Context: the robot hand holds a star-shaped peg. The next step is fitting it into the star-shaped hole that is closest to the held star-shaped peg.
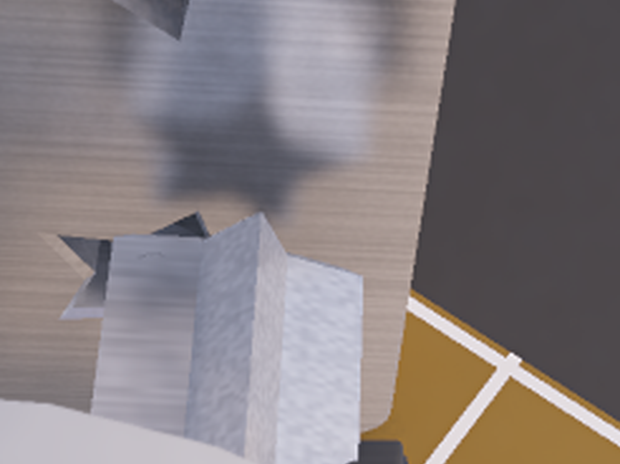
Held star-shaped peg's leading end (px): (233, 267)
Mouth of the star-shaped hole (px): (161, 282)
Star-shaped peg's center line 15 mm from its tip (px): (223, 390)
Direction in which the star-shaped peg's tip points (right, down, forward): [0.01, -0.88, 0.48]
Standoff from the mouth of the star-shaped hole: 7.0 mm
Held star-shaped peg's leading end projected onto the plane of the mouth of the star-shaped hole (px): (237, 215)
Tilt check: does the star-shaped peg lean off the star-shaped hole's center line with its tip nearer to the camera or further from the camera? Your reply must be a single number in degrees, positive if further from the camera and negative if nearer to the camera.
-3
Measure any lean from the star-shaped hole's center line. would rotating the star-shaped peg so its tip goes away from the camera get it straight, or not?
yes
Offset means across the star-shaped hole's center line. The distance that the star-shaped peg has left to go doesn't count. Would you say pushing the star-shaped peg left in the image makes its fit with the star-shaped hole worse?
No
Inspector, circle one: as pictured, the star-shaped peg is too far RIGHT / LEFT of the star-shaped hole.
Right
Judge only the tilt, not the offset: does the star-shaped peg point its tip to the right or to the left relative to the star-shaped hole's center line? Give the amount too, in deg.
0°
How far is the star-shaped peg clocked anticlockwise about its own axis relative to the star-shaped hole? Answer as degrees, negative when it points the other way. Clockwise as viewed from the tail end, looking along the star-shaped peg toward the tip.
5
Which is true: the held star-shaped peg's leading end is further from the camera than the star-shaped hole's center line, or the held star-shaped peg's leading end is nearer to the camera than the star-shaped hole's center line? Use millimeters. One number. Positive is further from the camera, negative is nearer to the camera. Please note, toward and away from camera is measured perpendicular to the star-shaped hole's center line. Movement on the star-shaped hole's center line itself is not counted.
-16.5
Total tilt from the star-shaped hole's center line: 3°
